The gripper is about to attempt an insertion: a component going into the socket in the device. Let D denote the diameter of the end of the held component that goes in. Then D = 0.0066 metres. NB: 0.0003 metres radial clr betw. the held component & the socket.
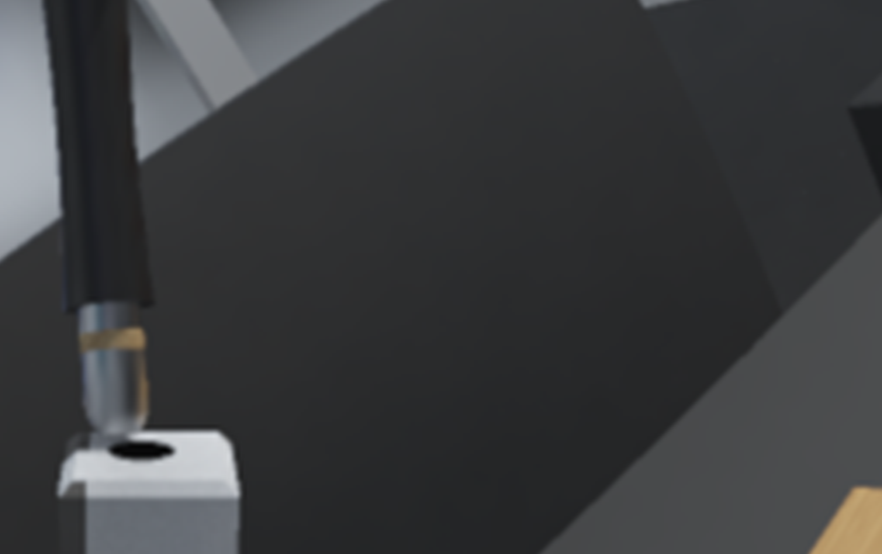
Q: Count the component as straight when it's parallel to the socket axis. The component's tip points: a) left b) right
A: b

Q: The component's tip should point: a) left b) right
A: a

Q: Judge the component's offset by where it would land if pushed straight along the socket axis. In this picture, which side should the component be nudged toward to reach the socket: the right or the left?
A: It should be nudged toward the right.

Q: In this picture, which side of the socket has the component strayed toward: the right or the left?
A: It has strayed toward the left.

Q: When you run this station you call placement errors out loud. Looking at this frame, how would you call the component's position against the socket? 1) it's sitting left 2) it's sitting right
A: 1

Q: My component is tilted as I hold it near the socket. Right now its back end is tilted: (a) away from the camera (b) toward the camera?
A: a

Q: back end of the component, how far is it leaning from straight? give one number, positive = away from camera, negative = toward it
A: +21°

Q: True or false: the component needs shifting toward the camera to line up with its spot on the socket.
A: True

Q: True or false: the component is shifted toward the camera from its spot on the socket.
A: False

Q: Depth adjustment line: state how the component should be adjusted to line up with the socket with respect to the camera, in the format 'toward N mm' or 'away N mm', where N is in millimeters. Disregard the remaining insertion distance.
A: toward 2.4 mm
